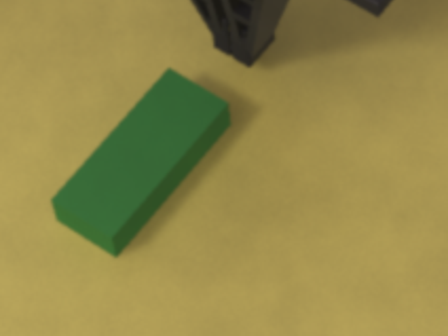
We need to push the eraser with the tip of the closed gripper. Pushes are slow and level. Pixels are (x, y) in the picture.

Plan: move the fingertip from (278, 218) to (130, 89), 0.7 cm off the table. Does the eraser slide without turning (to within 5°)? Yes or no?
No
